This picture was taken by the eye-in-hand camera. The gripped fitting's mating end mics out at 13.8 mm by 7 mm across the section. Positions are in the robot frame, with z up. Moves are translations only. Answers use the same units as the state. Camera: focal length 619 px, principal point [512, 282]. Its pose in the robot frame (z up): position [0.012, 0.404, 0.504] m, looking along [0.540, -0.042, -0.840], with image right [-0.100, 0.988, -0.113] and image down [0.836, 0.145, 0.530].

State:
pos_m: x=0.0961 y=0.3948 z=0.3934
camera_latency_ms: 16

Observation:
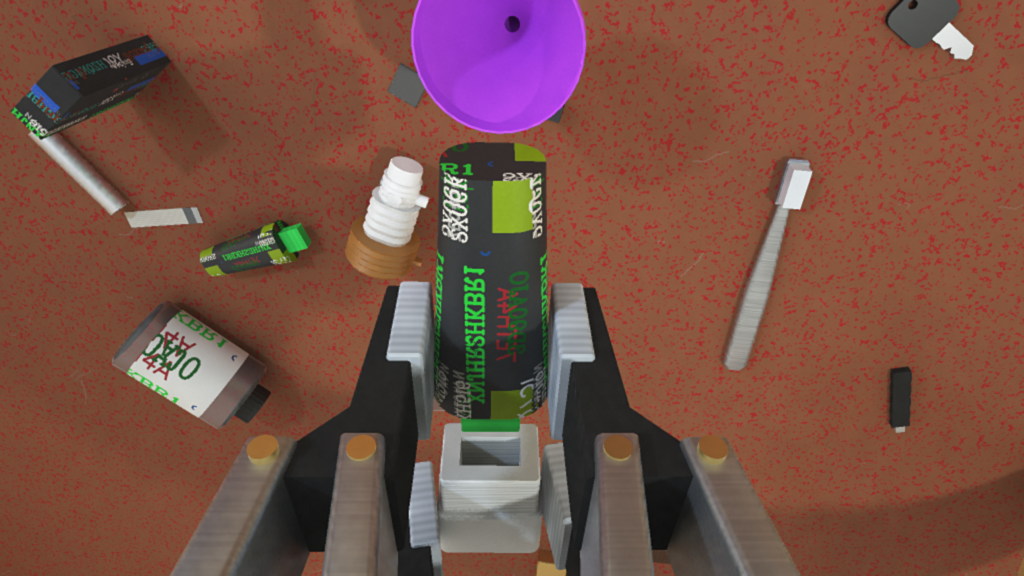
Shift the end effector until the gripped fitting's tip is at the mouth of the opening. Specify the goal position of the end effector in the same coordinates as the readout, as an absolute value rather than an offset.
x=0.1101 y=0.3955 z=0.3902
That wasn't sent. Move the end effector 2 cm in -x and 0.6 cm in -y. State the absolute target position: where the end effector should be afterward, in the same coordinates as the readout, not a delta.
x=0.0761 y=0.3888 z=0.3934
